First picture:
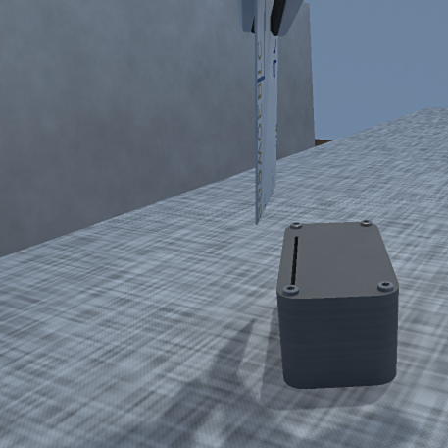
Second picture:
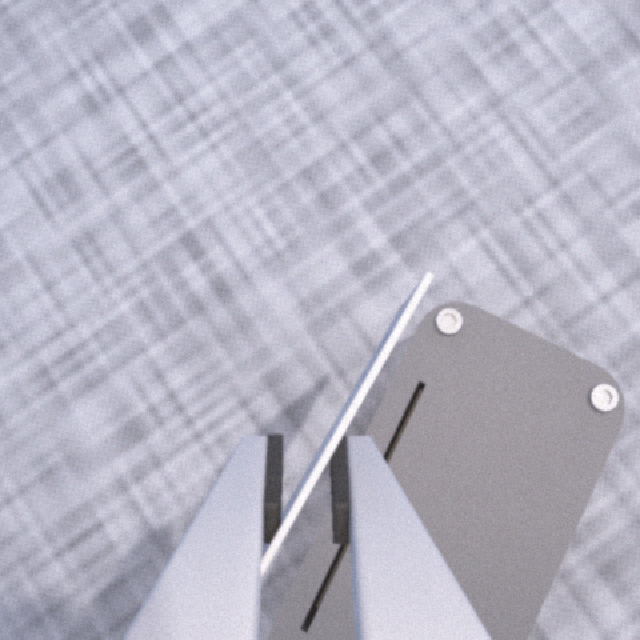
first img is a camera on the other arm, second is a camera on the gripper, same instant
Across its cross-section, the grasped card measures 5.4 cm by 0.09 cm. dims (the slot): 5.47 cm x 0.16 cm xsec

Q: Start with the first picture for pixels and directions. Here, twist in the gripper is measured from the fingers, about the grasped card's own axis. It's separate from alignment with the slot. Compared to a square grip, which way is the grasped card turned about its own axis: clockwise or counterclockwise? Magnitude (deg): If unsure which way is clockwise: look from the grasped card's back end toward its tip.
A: Clockwise, 31 degrees
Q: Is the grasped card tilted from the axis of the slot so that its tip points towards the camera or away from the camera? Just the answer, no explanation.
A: Away
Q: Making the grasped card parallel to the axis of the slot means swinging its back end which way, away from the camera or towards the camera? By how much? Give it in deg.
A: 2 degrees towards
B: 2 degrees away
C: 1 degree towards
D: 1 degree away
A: B
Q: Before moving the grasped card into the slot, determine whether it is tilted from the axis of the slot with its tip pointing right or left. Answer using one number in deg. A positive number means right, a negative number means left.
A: -5
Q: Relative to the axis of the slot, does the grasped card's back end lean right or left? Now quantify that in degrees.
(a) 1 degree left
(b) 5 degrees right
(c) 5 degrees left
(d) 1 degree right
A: b
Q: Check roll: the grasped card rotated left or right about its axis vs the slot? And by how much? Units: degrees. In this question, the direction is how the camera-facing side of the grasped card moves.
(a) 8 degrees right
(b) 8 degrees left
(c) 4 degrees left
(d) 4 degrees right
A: c
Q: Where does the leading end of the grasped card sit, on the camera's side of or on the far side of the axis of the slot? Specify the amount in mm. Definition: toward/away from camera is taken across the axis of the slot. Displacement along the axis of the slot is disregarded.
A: Far side, 10.4 mm
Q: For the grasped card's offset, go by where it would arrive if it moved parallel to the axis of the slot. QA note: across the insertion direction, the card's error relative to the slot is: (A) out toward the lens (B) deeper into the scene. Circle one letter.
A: B
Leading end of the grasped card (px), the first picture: (266, 203)
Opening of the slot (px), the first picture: (294, 257)
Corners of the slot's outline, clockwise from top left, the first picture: (294, 237), (298, 236), (295, 284), (290, 284)
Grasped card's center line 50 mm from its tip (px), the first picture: (267, 76)
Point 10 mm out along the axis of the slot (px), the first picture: (293, 235)
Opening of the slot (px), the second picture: (364, 504)
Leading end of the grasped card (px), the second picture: (329, 434)
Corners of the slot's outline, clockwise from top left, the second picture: (417, 383), (424, 387), (308, 629), (301, 625)
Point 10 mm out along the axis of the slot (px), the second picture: (361, 506)
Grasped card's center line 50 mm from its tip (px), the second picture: (322, 453)
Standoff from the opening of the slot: 21.3 mm
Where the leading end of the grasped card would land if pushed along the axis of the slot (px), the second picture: (337, 436)
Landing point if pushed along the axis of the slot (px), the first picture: (270, 250)
